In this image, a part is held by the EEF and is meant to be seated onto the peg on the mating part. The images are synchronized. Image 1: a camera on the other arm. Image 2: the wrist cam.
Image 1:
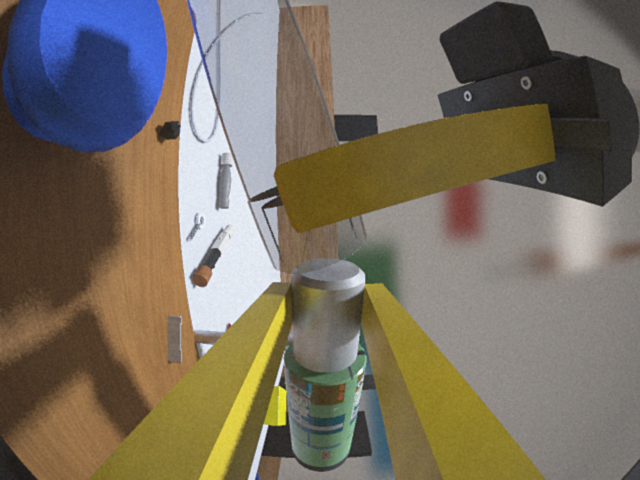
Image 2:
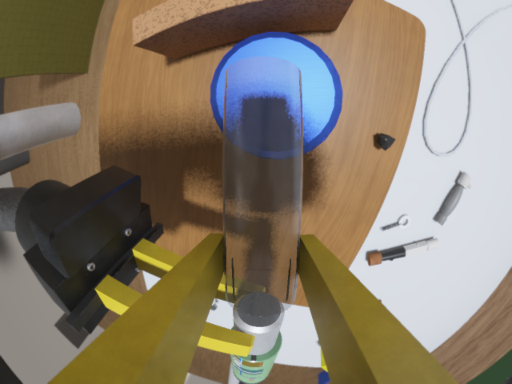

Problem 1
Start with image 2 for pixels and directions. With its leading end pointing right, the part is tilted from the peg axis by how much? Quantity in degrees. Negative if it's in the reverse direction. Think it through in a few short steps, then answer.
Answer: Leading end at x=260, y=294
50 mm back along its center line: x=262, y=181
If it were straight, that would be at x=271, y=194
The difference has a component of 10.6 px left
At about 2.95 px/mm, that's 10.6 / 2.95 = 3.6 mm
Its tail end leans asin(3.6 / 50) = 4° that way, so its leading end points right
=> 4

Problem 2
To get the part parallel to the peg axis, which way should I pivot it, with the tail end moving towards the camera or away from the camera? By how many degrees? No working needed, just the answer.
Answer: 19° towards

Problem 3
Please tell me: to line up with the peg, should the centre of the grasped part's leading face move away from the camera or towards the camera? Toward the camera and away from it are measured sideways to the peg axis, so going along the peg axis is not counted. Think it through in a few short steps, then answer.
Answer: Image 2: leading end at x=260, y=294, peg at x=259, y=308
Image 1: leading end at x=318, y=247, peg at x=328, y=268
Let g be the gap along the axis, d the offset away from image 2's camera, and s the offset to the right in image 2
s ≈ 0.0 mm
In image 2 it looks 6.4 mm out along the axis: 0.53 g + 0.85 d = 6.4
In image 1 it looks 6.4 mm out along the axis: 0.93 g - 0.03 d + 0.36 s = 6.4
Solving: g = 7.0 mm, d = 3.2 mm
=> towards
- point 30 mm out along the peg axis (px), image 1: x=331, y=173
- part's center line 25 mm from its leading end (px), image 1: x=292, y=171
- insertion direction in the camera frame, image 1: [-0.02, 0.97, 0.25]
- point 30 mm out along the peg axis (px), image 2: x=264, y=265
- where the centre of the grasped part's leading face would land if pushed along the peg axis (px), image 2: x=259, y=303
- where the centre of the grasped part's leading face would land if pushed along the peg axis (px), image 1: x=318, y=268

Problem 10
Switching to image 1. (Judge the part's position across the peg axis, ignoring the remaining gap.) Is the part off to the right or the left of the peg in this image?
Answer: The left
